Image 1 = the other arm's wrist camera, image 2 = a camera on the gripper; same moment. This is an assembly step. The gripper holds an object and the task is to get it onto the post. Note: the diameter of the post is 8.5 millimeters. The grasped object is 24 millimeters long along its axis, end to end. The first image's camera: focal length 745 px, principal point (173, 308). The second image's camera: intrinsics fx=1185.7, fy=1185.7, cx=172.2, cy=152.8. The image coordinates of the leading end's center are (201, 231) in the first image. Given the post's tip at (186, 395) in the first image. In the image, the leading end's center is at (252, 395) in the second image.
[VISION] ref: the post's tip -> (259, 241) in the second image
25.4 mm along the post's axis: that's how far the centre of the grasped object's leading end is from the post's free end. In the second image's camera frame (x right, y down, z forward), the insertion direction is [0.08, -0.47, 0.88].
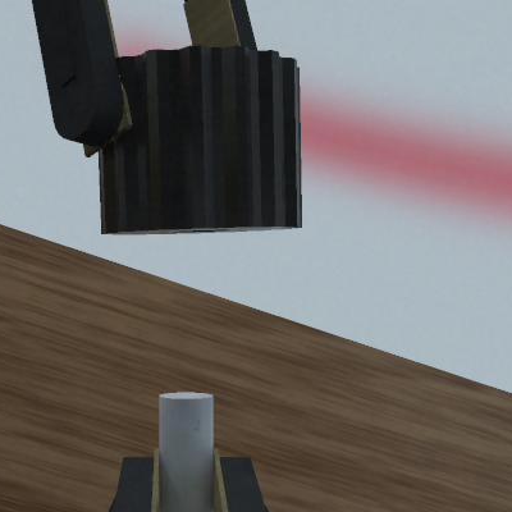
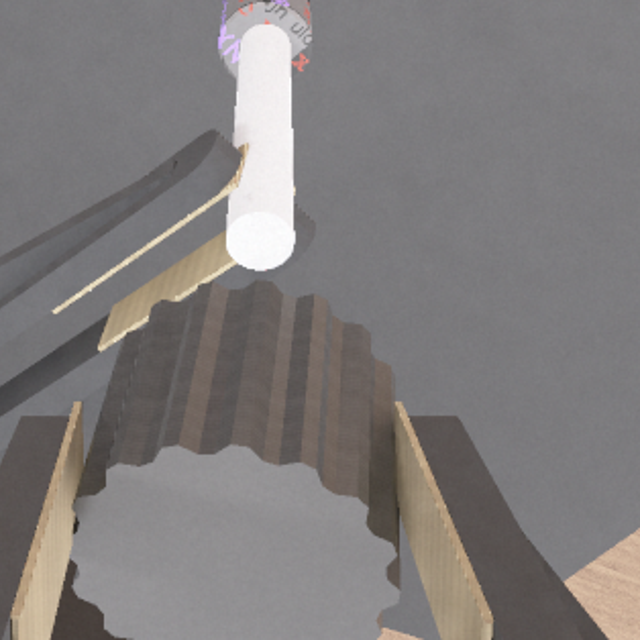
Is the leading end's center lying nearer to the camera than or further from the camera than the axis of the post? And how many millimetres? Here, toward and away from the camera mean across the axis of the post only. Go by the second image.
3.5 mm further
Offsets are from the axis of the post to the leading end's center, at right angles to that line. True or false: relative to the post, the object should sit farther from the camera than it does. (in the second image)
False
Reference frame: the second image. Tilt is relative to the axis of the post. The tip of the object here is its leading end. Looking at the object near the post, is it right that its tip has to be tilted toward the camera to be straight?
No
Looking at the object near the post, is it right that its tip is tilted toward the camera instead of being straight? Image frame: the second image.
Yes
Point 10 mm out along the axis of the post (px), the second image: (258, 287)
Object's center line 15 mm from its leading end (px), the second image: (238, 500)
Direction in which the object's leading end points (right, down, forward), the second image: [0.15, -0.49, 0.86]
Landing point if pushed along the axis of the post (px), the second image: (257, 264)
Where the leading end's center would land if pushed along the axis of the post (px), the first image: (201, 397)
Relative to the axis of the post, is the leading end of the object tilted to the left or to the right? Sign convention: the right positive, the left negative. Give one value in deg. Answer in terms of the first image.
2
